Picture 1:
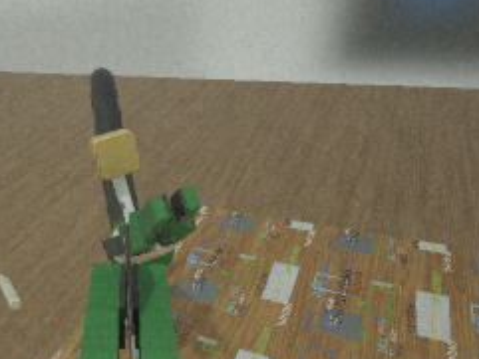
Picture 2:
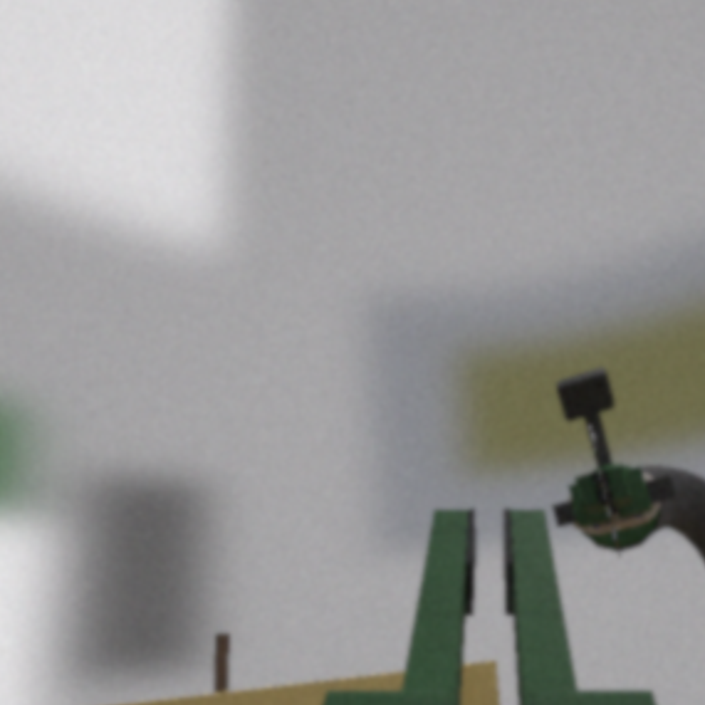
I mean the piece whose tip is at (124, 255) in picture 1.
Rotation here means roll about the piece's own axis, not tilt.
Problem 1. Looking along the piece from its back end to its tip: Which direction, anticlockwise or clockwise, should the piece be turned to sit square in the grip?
Clockwise
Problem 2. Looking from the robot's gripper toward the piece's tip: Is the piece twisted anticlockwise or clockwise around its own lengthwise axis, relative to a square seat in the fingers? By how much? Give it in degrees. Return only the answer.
3 degrees anticlockwise
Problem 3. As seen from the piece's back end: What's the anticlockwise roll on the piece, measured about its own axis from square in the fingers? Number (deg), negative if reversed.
+3
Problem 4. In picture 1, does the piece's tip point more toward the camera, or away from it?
Away
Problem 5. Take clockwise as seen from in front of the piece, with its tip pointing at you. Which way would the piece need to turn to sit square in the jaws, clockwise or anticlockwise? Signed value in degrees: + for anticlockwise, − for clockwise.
+3
